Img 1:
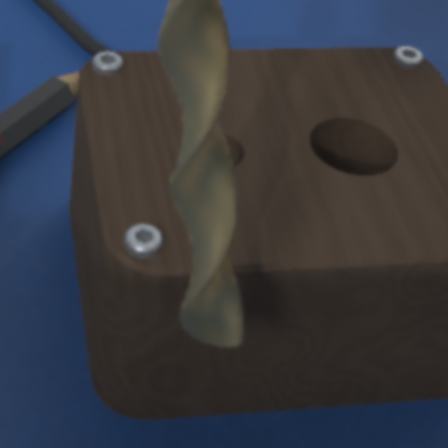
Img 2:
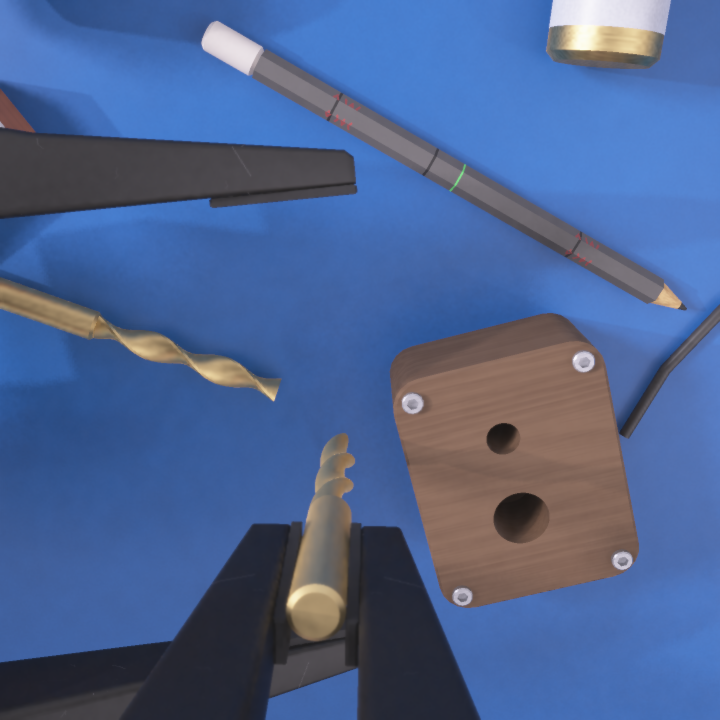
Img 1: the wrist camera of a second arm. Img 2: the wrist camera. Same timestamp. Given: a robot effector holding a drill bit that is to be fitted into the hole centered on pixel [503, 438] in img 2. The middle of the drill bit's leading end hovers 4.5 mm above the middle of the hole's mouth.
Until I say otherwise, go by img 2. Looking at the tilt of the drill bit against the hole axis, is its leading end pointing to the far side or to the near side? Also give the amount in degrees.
9° to the far side

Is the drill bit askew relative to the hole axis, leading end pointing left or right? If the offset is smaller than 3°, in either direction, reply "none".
none
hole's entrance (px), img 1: (218, 150)
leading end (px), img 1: (212, 332)
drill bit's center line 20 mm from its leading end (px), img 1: (204, 213)
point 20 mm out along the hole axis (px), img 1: (232, 49)
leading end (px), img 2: (339, 447)
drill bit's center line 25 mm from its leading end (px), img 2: (335, 474)
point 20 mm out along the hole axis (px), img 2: (516, 470)
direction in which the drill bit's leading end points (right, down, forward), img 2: [0.01, -0.13, 0.99]
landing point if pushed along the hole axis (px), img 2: (340, 441)
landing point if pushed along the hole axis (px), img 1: (208, 357)
